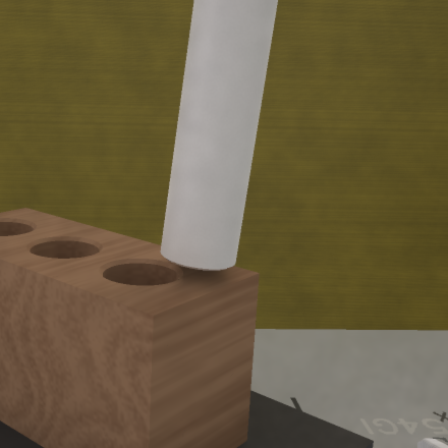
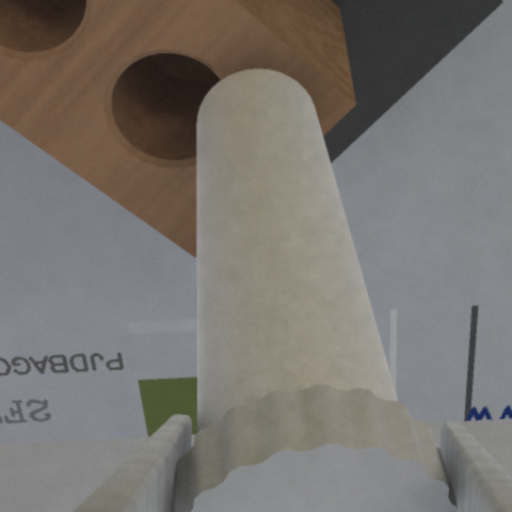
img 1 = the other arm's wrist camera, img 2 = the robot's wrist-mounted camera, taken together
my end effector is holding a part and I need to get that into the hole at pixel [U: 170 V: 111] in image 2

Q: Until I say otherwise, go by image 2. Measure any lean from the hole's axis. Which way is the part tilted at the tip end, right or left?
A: Left
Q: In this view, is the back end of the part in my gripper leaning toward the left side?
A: No
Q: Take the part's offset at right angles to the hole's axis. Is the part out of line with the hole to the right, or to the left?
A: right
